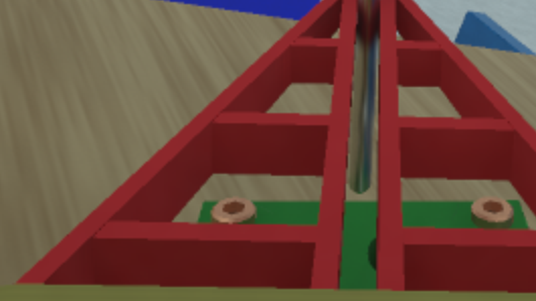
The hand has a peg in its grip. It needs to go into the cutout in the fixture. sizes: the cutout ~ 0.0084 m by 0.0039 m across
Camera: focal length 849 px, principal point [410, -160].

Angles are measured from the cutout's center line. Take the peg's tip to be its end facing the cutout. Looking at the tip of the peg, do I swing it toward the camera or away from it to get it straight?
Away
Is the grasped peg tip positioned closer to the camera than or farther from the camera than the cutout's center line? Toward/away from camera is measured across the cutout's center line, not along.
Farther
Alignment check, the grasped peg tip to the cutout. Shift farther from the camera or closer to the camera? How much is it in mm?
Closer, 7.0 mm
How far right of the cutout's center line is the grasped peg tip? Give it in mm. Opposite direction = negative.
-3.6
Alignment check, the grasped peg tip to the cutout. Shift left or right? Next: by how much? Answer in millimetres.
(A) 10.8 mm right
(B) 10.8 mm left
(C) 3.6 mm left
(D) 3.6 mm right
D
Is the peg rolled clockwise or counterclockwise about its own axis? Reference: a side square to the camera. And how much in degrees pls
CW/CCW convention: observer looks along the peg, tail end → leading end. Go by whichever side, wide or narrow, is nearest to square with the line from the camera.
0 degrees
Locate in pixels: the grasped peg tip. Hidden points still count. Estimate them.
[359, 182]
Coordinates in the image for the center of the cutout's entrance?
[381, 254]
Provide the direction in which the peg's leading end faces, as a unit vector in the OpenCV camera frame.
[-0.05, 1.00, 0.02]
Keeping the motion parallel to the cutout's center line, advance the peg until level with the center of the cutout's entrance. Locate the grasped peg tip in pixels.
[358, 225]
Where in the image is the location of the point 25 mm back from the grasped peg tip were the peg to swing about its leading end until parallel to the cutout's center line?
[365, 25]
